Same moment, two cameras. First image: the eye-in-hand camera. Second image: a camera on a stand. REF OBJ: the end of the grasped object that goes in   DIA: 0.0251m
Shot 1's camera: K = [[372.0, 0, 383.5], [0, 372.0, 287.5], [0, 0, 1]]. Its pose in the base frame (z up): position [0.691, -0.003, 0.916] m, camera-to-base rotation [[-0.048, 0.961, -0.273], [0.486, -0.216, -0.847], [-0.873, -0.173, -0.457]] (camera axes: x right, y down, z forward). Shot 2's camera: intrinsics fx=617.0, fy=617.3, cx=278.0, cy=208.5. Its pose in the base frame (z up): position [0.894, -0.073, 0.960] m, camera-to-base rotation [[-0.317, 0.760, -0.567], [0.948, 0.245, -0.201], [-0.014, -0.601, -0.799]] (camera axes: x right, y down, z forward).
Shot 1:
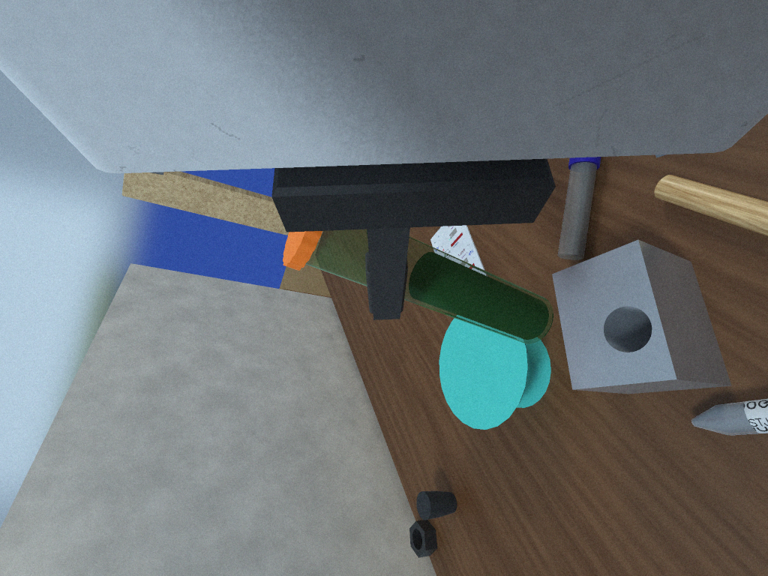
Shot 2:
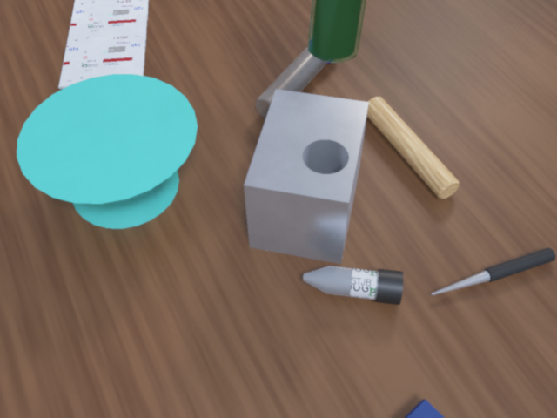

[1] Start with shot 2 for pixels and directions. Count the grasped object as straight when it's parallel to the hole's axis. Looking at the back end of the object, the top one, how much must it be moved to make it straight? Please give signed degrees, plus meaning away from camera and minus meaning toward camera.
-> -8°
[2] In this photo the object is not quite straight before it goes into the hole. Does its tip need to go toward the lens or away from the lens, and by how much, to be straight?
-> Away from the lens, 8°
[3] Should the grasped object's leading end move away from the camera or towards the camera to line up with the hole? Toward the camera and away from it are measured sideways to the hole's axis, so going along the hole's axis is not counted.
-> away
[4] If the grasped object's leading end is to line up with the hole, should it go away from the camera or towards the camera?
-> away
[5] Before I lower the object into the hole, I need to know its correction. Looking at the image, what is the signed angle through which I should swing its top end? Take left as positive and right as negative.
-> 3°
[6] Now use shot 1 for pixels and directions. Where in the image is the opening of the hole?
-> (626, 329)
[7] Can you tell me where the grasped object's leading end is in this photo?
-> (532, 319)
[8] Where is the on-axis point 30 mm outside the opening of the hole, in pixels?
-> (596, 322)
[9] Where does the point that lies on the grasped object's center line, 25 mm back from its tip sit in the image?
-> (497, 305)
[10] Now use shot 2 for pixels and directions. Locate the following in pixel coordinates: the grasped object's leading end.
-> (332, 50)
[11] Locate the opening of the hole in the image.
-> (325, 156)
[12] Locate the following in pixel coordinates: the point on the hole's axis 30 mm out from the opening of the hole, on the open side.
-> (328, 121)
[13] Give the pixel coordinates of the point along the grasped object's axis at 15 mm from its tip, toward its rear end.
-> (336, 22)
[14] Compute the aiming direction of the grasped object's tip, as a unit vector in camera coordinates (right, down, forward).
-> [-0.05, 0.70, 0.71]
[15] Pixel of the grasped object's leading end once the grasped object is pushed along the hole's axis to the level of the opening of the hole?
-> (324, 164)
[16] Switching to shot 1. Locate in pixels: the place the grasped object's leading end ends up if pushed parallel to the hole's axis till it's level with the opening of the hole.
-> (629, 338)
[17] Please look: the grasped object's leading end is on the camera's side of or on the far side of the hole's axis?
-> camera's side
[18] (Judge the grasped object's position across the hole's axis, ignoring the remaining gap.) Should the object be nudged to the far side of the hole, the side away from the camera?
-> Yes
